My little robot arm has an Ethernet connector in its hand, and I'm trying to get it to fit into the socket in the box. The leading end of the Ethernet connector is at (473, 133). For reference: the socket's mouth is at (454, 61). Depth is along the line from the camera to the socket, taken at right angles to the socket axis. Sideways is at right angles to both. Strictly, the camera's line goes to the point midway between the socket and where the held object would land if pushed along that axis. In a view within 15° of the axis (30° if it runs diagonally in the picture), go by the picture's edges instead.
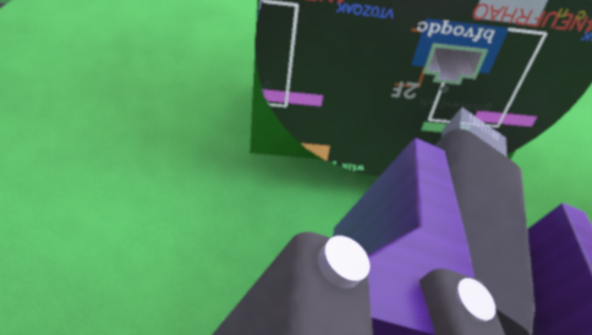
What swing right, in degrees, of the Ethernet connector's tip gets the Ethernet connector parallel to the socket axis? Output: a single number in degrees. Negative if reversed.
-8
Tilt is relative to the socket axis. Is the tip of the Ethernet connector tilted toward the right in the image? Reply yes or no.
yes
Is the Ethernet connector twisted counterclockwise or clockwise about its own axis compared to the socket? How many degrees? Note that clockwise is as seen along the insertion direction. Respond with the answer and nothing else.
clockwise, 21°
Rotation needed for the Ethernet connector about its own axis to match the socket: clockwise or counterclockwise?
counterclockwise
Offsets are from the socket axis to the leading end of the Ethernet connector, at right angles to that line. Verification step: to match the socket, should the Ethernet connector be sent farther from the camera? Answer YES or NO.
NO
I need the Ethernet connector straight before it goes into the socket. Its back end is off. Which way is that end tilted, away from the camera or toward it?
Toward the camera.
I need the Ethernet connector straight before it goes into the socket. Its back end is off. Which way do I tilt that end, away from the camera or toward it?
Away from the camera.
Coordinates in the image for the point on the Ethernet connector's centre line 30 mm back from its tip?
(469, 211)
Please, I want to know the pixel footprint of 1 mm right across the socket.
4.3
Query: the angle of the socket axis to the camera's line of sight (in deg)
38°
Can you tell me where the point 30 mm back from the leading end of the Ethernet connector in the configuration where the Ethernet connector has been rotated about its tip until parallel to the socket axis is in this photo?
(506, 246)
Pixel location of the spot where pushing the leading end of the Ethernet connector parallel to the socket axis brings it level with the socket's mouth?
(453, 64)
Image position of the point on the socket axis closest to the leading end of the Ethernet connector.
(475, 130)
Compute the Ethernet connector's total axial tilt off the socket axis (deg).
21°
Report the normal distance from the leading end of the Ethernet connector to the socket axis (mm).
1 mm
